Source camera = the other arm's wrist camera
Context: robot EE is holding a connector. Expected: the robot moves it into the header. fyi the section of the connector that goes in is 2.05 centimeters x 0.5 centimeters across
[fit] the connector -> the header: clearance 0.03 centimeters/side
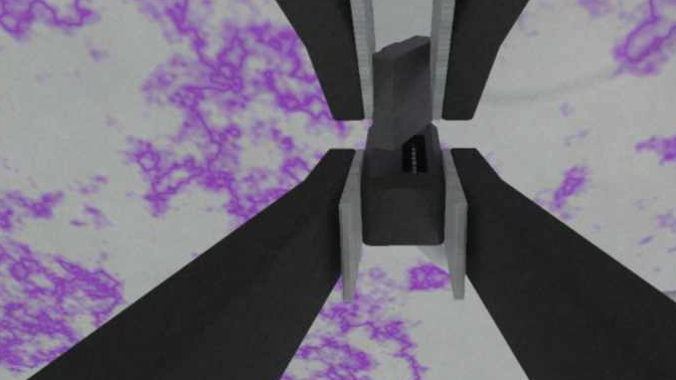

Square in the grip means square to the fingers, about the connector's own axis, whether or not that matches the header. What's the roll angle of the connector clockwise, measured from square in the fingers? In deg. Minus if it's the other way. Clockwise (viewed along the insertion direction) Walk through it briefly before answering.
Across its leading end, its midline runs from (394, 131) to (414, 135)
Square in the fingers, that would run from (393, 133) to (415, 133)
So it's rolled about 27° clockwise
Final answer: +27
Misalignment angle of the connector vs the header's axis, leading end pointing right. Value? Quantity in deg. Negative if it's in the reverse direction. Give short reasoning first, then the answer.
Leading end at (404, 133)
10 mm back along its center line: (404, 91)
If it were straight, that would be at (404, 91)
The difference has a component of 0.2 px right
At about 4.61 px/mm, that's 0.2 / 4.61 = 0.0 mm
Its rear end leans asin(0.0 / 10) = 0° that way
Final answer: 0
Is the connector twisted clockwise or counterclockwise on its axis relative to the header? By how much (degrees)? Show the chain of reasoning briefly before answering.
Across its leading end, its midline runs from (394, 131) to (414, 135)
Matched to the header, that would run from (393, 133) to (415, 133)
So it's rolled about 27° clockwise
Final answer: 27° clockwise
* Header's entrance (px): (414, 152)
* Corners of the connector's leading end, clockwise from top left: (372, 147), (414, 118), (433, 121), (393, 152)
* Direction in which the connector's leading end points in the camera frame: [0.00, 0.91, 0.42]
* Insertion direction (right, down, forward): [0.00, 0.90, 0.43]
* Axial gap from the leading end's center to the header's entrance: 4.5 mm
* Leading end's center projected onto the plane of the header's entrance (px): (404, 152)
